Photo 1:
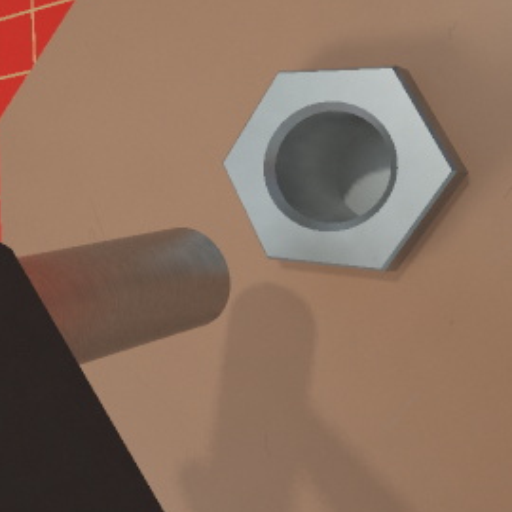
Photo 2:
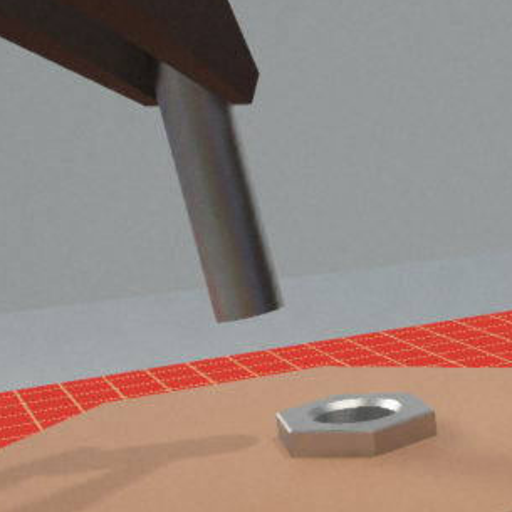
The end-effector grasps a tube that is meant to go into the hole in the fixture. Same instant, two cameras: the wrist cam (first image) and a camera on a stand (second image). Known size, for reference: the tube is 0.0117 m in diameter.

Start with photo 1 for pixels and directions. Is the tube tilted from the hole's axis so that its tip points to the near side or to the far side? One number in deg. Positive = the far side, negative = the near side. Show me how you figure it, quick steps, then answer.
If it were straight, the tube would be seen about 30° from end-on
It's seen about 36° from end-on
Its tail end leans 36 - 30 = 6° to the far side, so its tip points to the near side
=> -6
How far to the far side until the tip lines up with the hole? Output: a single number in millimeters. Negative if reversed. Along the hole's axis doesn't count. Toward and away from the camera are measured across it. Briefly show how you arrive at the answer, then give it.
Photo 1: tip at (185, 277), hole at (327, 166)
Photo 2: tip at (250, 313), hole at (354, 410)
Let g be the gap along the axis, d the offset away from photo 1's camera, and s the offset downward in photo 1
s ≈ 13.6 mm
In photo 1 it looks 13.0 mm out along the axis: 0.37 g + 0.92 d - 0.15 s = 13.0
In photo 2 it looks 17.8 mm out along the axis: 0.97 g + 0.23 d - 0.06 s = 17.8
Solving: g = 16.9 mm, d = 9.5 mm
=> -9.5
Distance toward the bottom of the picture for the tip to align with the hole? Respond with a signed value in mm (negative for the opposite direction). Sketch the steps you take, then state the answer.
Tip at (185, 277), hole at (327, 166)
Gap along the axis ≈ 16.9 mm
Pushed straight in, it lands at (252, 272)
Its miss has a component of 107.7 px toward the bottom of the picture
Scale that way ≈ 7.93 px/mm
Offset = 107.7 / 7.93 = 13.6 mm
=> -13.6
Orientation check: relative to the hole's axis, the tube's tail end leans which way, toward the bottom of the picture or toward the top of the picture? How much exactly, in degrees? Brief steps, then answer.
Tip at (185, 277)
20 mm back along its center line: (70, 306)
If it were straight, that would be at (83, 284)
The difference has a component of 23.3 px toward the bottom of the picture
At about 9.93 px/mm, that's 23.3 / 9.93 = 2.3 mm
Its tail end leans asin(2.3 / 20) = 7° that way, so its tip points toward the top of the picture
=> Down, 7°
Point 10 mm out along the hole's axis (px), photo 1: (292, 161)
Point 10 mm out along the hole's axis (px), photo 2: (348, 352)
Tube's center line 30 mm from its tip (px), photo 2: (203, 134)
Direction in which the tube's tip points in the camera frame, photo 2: [0.21, 0.95, 0.24]
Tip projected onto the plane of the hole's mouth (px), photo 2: (262, 411)
